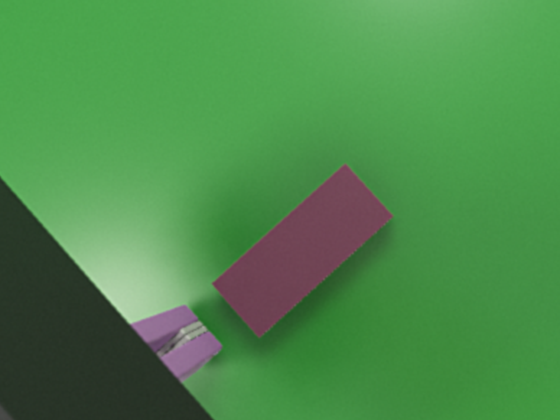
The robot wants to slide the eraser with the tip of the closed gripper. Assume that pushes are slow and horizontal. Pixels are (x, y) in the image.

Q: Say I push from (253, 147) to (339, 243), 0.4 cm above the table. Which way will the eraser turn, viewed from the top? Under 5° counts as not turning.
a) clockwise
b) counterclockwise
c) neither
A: a
